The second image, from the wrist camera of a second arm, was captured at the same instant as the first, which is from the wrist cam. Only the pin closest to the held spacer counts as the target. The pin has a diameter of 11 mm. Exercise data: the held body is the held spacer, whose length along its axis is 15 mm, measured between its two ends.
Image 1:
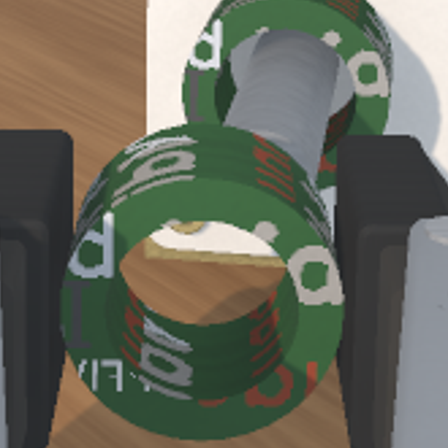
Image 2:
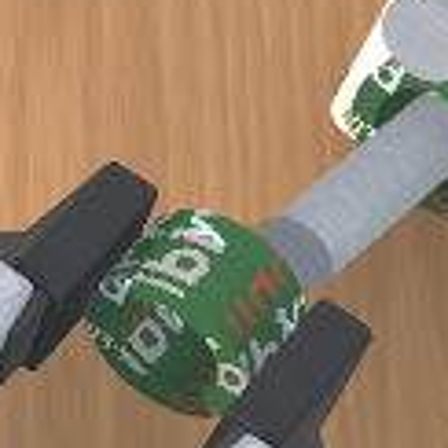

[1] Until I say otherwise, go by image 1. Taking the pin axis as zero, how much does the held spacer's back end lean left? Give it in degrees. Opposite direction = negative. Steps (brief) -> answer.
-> Leading end at (203, 243)
10 mm back along its center line: (202, 288)
If it were straight, that would be at (186, 289)
The difference has a component of 14.7 px right
At about 11.22 px/mm, that's 14.7 / 11.22 = 1.3 mm
Its back end leans asin(1.3 / 10) = 7° that way, so its leading end points left
Answer: -7
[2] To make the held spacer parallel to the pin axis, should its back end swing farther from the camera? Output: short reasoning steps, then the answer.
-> If it were straight, the held spacer would be seen about 25° from end-on
It's seen about 23° from end-on
Its back end leans 25 - 23 = 2° closer to the camera, so its leading end points farther from the camera
Answer: Yes
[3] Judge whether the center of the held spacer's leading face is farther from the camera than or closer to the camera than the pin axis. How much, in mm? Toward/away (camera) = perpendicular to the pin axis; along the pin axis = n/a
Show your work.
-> Image 1: leading end at (203, 243), pin at (259, 182)
Image 2: leading end at (224, 279), pin at (298, 251)
Let g be the gap along the axis, d the offset away from image 1's camera, and s the offset to the right in image 1
s ≈ -3.3 mm
In image 1 it looks 7.2 mm out along the axis: 0.38 g + 0.93 d + 0.03 s = 7.2
In image 2 it looks 9.3 mm out along the axis: 0.81 g + 0.58 d + 0.04 s = 9.3
Solving: g = 8.5 mm, d = 4.4 mm
Answer: Farther, 4.4 mm
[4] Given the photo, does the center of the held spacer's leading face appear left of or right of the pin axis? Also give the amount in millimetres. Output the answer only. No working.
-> Left, 3.3 mm
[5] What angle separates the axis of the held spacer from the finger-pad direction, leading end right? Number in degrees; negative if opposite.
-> 0
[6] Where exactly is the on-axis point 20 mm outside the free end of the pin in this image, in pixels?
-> (234, 265)
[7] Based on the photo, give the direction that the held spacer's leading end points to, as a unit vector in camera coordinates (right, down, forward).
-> [-0.01, -0.20, 0.98]
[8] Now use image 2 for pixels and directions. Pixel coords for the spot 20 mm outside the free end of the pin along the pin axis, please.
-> (198, 336)
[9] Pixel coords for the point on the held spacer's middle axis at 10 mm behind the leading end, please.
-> (182, 327)
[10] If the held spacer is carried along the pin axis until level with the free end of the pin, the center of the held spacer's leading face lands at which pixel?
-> (265, 244)
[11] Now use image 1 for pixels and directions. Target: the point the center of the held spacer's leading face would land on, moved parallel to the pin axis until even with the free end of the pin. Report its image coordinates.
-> (215, 209)
